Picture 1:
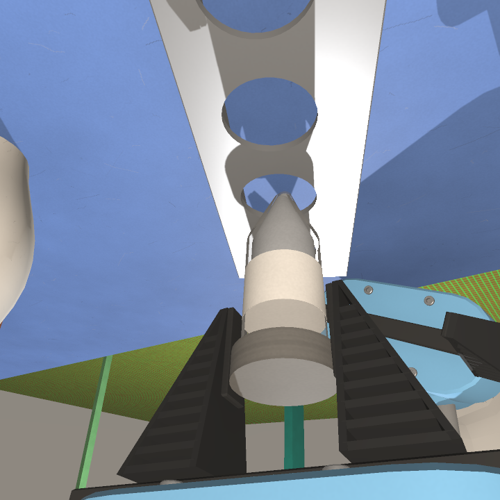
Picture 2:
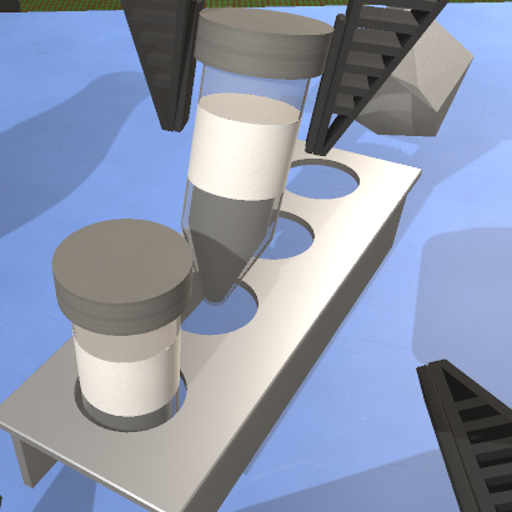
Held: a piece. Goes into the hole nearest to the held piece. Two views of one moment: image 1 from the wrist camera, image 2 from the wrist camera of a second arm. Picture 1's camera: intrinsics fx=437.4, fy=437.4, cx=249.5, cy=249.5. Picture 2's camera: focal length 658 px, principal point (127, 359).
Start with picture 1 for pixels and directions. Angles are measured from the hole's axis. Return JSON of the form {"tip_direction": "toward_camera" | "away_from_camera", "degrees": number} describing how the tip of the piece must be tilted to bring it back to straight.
{"tip_direction": "toward_camera", "degrees": 10.8}
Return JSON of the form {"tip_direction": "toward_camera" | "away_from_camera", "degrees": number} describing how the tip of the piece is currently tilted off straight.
{"tip_direction": "away_from_camera", "degrees": 10.8}
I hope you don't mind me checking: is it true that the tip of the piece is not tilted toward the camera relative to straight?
Yes
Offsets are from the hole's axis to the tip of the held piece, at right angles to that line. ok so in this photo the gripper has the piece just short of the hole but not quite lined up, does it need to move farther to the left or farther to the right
farther to the left
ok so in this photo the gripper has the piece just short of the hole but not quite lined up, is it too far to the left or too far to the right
too far to the right
